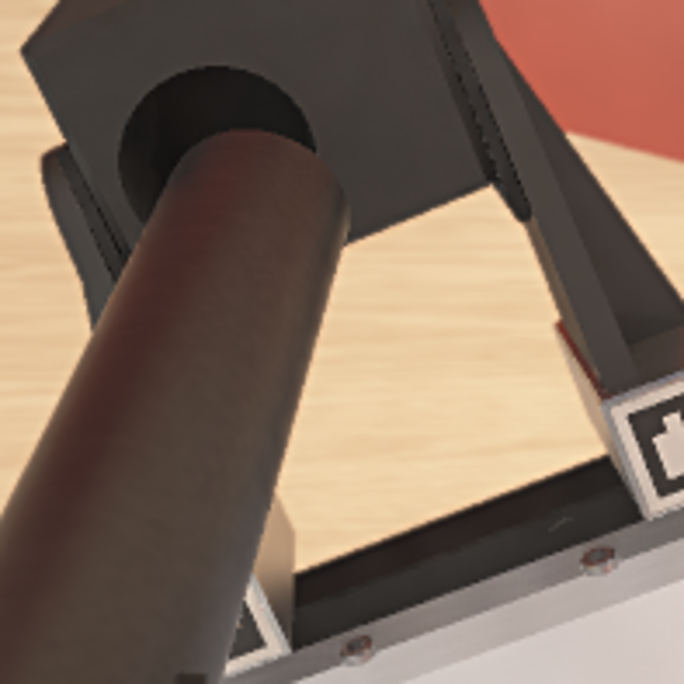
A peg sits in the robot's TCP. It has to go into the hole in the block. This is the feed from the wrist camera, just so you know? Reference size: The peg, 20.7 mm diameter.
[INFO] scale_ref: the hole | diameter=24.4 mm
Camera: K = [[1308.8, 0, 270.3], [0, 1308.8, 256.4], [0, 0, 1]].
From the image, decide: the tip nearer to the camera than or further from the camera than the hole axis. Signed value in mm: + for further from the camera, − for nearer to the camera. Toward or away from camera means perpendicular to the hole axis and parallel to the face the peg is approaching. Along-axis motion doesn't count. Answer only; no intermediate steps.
+0.8
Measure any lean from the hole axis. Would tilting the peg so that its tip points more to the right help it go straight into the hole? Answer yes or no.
no
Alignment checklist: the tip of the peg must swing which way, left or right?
left
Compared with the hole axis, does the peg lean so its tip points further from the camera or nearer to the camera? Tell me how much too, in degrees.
Nearer, 15.9 degrees
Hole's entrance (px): (217, 164)
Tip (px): (257, 210)
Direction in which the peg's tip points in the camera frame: [0.20, -0.58, 0.79]
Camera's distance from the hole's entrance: 16.1 cm
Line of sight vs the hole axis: 16.5 degrees
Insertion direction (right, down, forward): [-0.02, -0.35, 0.94]
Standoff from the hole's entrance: 15.2 mm
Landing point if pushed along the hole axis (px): (256, 171)
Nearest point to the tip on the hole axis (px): (214, 202)
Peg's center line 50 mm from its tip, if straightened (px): (262, 418)
